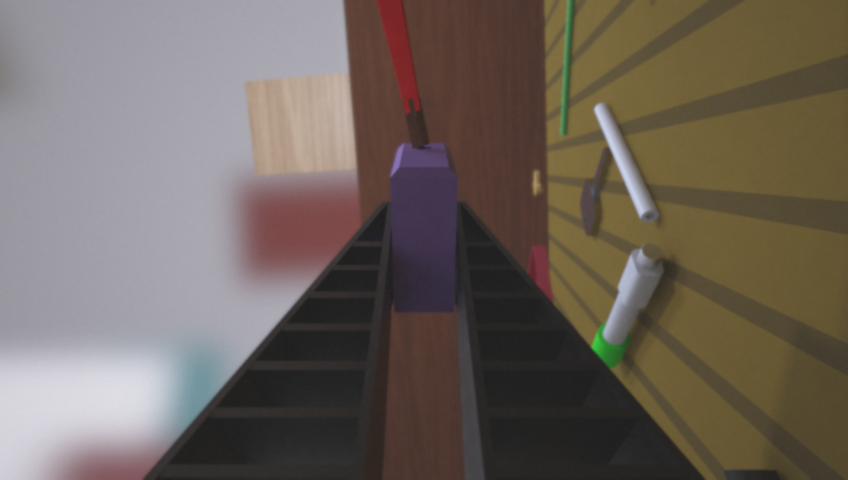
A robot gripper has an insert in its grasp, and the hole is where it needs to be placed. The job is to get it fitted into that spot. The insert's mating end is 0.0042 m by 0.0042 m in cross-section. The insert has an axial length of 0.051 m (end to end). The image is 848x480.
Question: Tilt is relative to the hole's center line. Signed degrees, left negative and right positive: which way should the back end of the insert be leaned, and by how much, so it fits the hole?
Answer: +12°

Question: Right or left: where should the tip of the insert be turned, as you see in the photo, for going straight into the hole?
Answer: left

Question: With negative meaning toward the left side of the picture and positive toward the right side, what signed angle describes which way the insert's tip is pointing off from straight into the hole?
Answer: +12°

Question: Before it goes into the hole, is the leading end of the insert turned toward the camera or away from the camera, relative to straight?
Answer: toward
